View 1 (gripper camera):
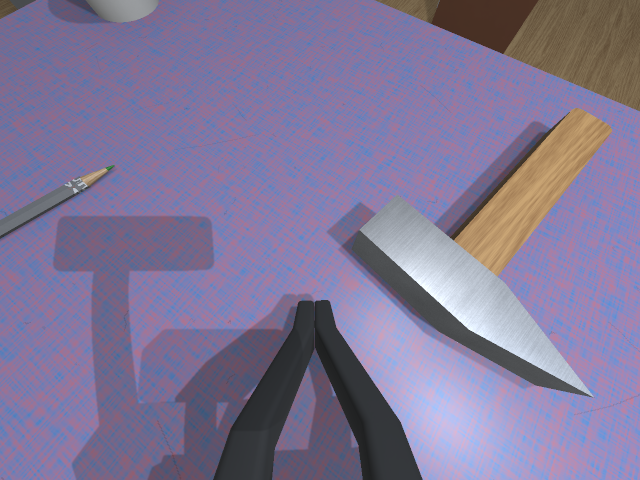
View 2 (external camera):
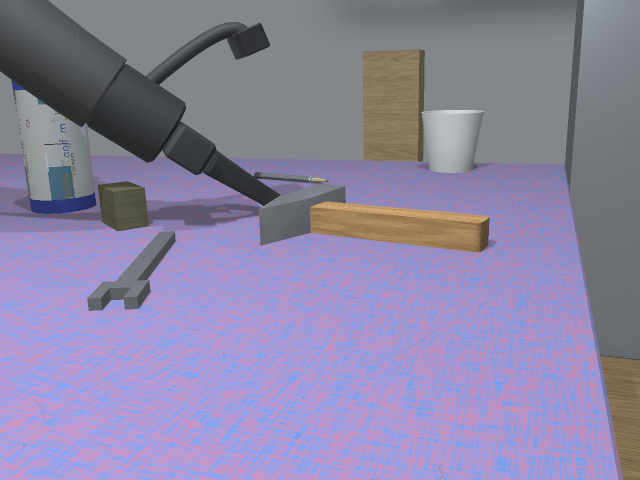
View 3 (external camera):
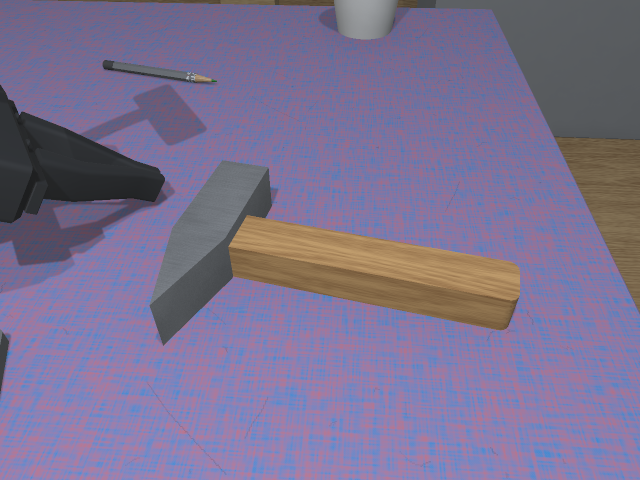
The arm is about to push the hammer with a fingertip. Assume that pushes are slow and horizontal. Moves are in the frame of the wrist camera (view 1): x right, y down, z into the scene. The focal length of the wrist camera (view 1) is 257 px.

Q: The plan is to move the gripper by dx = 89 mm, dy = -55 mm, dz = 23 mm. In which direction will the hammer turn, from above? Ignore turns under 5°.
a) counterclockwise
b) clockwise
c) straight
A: b
